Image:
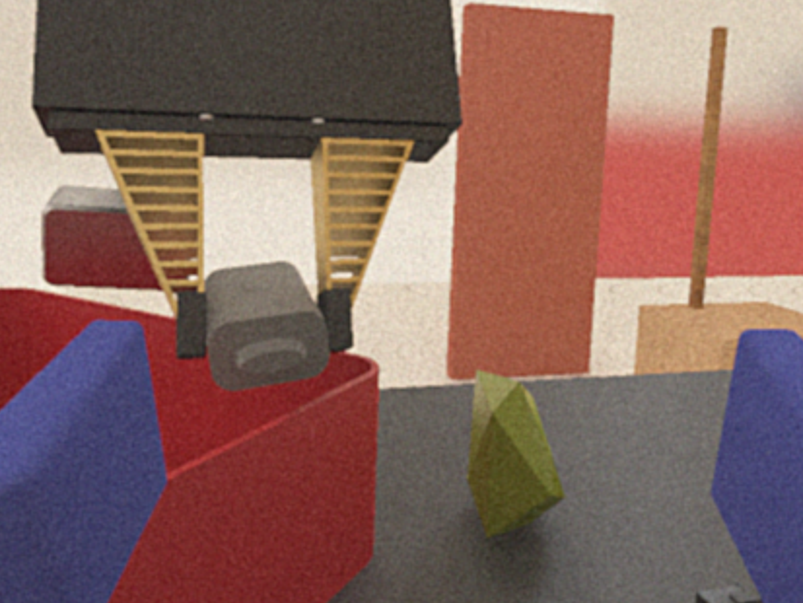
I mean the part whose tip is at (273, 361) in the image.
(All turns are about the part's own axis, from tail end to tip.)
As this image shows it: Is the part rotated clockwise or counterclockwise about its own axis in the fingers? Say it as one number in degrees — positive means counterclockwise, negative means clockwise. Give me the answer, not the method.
7
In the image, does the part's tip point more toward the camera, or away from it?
Toward
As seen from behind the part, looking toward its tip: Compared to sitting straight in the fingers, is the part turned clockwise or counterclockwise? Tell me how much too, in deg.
Clockwise, 7°
